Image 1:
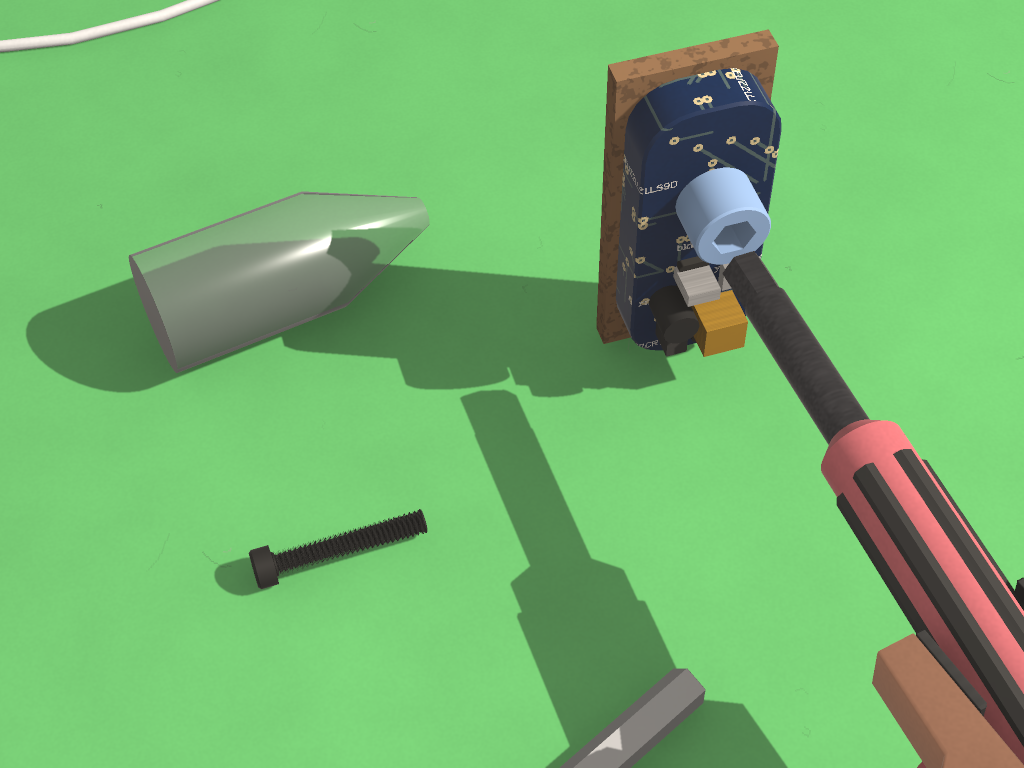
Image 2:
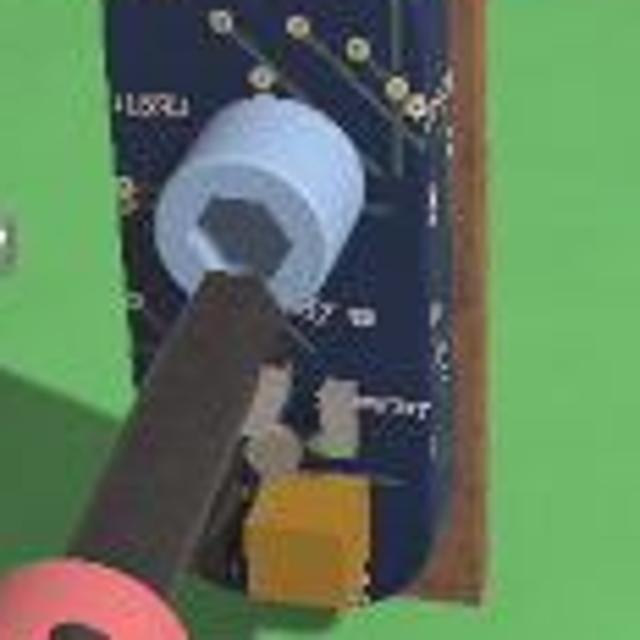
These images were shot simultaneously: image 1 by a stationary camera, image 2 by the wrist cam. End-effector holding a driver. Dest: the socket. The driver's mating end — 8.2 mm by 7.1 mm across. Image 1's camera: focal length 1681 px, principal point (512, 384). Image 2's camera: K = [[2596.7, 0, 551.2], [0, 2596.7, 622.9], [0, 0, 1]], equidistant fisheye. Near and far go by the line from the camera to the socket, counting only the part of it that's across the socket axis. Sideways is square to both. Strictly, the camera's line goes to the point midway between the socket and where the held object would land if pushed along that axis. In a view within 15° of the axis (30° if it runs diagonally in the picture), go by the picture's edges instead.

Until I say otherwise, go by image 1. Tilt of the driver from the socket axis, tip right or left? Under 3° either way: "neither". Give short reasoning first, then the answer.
Tip at (741, 265)
50 mm back along its center line: (873, 469)
If it were straight, that would be at (853, 480)
The difference has a component of 22.7 px right
At about 6.08 px/mm, that's 22.7 / 6.08 = 3.7 mm
Its rear end leans asin(3.7 / 50) = 4° that way, so its tip points left
Answer: Left
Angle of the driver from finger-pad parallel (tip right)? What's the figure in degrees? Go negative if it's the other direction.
7
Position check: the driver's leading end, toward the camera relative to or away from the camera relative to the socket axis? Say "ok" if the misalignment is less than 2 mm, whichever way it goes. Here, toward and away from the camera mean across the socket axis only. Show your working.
Image 1: tip at (741, 265), socket at (734, 237)
Image 2: tip at (236, 308), socket at (240, 240)
Let g be the gap along the axis, d the offset away from image 1's camera, and s the offset to the right in image 1
s ≈ -1.2 mm
In image 1 it looks 5.1 mm out along the axis: 0.8 g + 0.6 d = 5.1
In image 2 it looks 2.5 mm across the axis (right is positive): 0.8 d + 0.61 s = 2.5
Solving: g = 3.3 mm, d = 4.0 mm
Answer: Away
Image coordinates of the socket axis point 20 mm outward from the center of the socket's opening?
(776, 317)
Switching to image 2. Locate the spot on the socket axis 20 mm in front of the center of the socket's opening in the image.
(161, 373)
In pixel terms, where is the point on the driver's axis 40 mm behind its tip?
(104, 603)
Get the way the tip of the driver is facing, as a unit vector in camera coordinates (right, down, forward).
[0.12, -0.58, 0.80]
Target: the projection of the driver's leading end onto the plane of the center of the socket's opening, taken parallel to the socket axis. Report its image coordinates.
(248, 287)
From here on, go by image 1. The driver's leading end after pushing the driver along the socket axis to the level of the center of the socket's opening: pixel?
(734, 252)
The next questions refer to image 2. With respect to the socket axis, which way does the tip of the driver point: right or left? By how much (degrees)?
Left, 3°
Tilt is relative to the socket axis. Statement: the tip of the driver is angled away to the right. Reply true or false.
false
